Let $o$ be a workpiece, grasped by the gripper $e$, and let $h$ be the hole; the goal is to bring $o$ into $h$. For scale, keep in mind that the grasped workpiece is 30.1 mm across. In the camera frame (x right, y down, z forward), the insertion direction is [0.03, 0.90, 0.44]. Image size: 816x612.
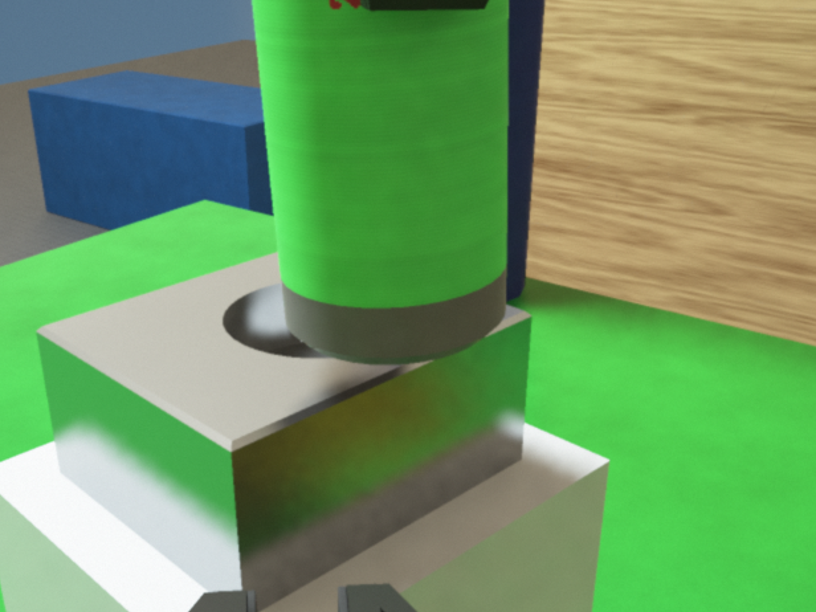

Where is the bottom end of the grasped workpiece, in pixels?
(394, 322)
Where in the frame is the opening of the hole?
(324, 314)
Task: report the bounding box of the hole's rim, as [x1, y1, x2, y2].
[222, 278, 425, 358]
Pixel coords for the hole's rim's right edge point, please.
(426, 313)
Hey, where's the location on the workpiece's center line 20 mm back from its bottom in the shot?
(388, 181)
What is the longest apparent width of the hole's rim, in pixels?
203
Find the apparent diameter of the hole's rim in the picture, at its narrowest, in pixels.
80
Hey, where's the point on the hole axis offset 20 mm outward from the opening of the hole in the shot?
(320, 193)
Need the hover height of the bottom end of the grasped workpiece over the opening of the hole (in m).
0.007
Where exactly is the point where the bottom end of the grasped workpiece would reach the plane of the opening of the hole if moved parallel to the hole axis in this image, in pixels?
(394, 371)
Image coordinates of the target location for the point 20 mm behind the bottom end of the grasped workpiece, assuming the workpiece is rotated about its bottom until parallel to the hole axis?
(395, 180)
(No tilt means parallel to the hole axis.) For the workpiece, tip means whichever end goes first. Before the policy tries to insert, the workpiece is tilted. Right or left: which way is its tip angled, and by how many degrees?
Right, 3 degrees
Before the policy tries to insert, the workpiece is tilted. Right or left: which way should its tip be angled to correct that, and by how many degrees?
Left, 3 degrees
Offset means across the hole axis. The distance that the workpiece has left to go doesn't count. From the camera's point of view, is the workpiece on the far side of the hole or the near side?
The near side
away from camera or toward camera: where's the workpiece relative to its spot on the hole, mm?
toward camera, 21 mm
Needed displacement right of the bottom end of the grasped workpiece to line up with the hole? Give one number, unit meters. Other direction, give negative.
-0.010
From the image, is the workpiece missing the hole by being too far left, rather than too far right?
No
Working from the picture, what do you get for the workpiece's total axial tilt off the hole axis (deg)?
3
